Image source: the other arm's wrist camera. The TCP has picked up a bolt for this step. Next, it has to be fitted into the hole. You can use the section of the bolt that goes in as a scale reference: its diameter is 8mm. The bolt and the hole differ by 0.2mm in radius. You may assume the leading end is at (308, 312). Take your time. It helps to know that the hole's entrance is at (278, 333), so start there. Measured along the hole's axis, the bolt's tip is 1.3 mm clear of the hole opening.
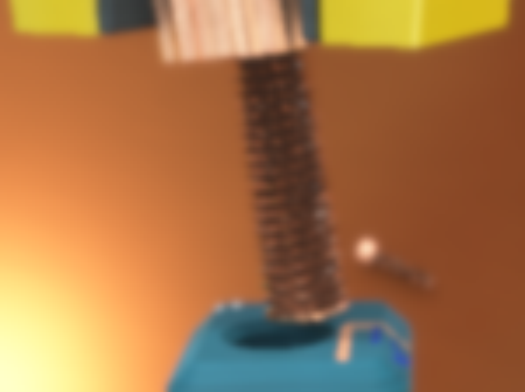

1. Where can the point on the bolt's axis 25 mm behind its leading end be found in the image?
(268, 45)
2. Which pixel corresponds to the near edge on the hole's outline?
(278, 346)
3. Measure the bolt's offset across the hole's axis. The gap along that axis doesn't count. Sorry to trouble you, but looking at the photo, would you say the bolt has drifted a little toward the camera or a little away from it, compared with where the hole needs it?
away
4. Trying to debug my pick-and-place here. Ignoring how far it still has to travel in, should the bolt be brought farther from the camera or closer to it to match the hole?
Closer
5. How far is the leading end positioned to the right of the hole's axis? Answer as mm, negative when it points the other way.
+2.8
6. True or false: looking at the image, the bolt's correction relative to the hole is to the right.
False
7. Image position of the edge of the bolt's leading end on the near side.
(308, 321)
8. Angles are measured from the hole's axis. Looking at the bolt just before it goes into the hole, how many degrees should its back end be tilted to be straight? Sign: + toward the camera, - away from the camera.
+4°
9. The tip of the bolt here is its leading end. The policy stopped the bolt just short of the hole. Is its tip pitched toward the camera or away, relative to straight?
Its tip is pitched toward the camera.
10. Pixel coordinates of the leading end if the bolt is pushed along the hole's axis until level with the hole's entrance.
(308, 326)
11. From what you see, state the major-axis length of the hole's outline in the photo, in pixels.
93 px
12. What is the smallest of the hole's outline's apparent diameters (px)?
26 px
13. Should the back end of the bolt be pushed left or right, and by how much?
Right, 7°
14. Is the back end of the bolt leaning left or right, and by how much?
Left, 7°
